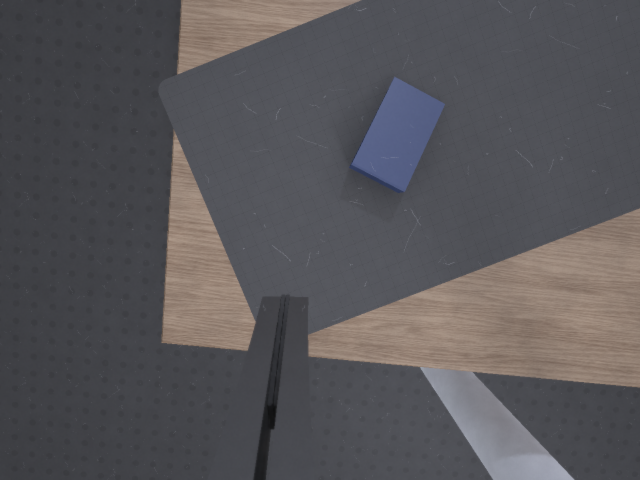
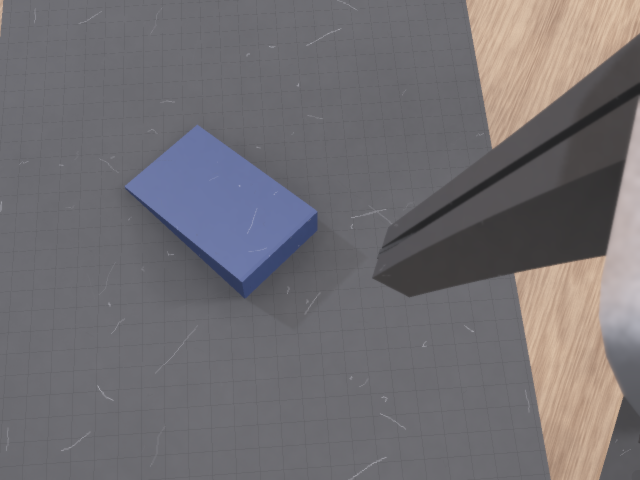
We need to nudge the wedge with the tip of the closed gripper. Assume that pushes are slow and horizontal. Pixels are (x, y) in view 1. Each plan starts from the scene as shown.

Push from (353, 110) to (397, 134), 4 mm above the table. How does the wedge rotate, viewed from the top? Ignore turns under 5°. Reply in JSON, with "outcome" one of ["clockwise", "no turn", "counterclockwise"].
{"outcome": "clockwise"}

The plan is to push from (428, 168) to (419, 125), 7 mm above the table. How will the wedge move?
It slides, and turns counterclockwise by about 25° (seen from above).

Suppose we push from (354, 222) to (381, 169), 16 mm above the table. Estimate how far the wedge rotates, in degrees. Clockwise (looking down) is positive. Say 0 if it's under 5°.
0

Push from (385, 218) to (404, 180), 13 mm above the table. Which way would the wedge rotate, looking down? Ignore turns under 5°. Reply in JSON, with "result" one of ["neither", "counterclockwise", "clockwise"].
{"result": "counterclockwise"}

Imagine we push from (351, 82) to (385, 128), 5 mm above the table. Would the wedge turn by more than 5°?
Yes

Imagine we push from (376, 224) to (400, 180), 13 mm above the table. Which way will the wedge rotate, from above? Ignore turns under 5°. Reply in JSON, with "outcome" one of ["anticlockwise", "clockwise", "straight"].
{"outcome": "anticlockwise"}
